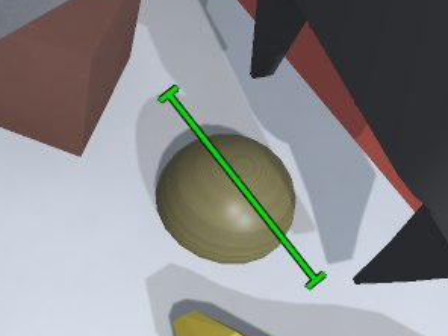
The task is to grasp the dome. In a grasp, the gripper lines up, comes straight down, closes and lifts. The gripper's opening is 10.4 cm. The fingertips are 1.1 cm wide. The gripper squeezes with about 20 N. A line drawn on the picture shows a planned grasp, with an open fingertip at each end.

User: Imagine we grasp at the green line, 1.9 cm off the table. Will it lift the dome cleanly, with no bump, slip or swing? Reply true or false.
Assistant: false
